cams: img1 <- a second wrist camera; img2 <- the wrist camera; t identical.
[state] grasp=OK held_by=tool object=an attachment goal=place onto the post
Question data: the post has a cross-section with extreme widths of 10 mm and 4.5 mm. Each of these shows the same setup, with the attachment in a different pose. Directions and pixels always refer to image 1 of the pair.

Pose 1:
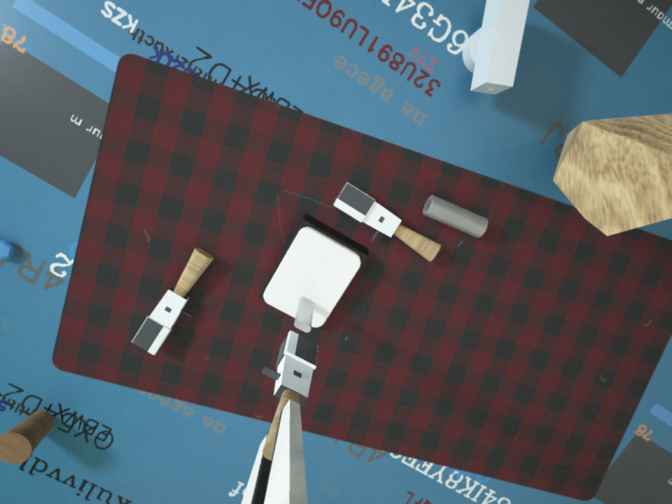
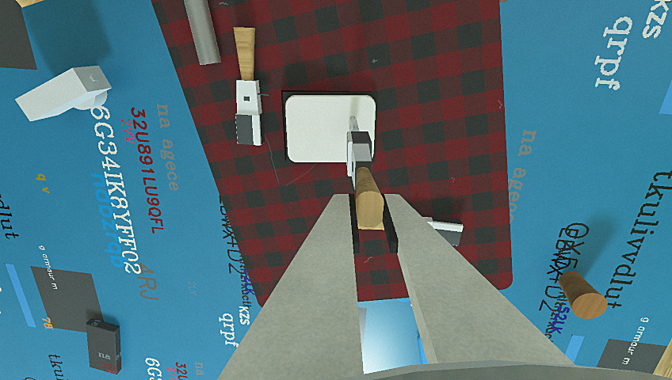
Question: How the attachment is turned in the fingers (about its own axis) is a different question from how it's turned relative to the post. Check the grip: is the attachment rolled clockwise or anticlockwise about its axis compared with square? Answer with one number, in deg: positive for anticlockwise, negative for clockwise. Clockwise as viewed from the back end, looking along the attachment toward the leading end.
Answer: 0.0
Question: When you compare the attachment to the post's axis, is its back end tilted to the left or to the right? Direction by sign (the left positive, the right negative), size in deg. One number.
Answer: 0.0
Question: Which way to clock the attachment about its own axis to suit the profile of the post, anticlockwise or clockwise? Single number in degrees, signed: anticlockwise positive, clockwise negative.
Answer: 0.0
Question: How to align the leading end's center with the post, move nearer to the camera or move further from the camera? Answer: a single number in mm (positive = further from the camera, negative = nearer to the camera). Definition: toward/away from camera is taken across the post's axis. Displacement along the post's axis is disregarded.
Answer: 0
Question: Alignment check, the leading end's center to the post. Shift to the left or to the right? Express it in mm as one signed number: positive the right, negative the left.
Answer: 0
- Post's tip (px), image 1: (302, 326)

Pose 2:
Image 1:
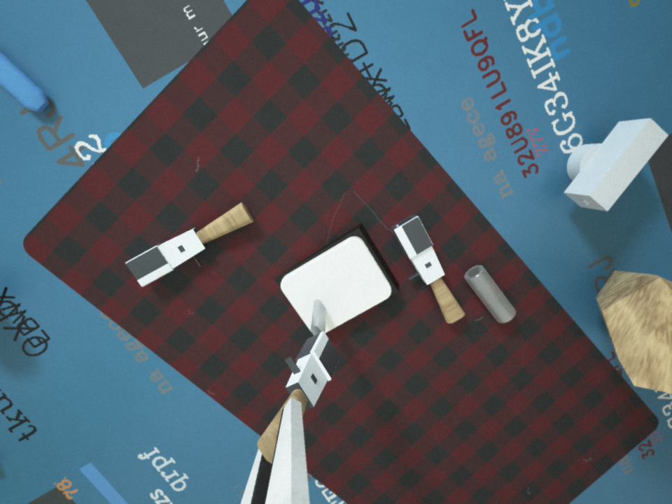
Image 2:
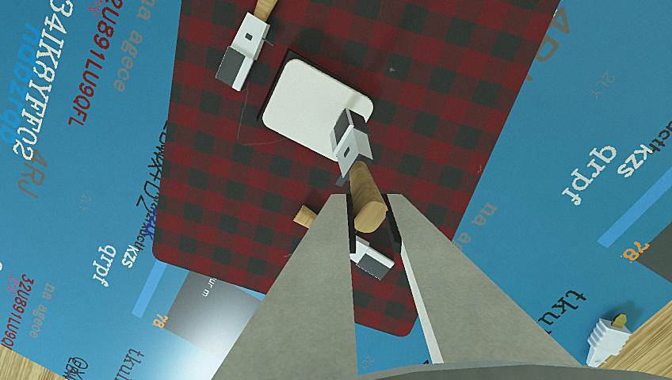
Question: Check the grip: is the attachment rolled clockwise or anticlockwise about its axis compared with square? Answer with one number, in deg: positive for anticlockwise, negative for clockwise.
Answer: -28.5
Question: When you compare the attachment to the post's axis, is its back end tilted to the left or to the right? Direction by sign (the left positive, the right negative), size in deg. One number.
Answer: 11.9
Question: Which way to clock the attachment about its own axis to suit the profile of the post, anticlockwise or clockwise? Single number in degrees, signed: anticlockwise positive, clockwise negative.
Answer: 0.0
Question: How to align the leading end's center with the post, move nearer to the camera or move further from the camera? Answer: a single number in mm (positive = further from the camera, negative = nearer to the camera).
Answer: -3
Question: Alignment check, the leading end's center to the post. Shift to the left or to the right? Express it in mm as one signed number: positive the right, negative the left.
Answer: -3
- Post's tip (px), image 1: (317, 333)
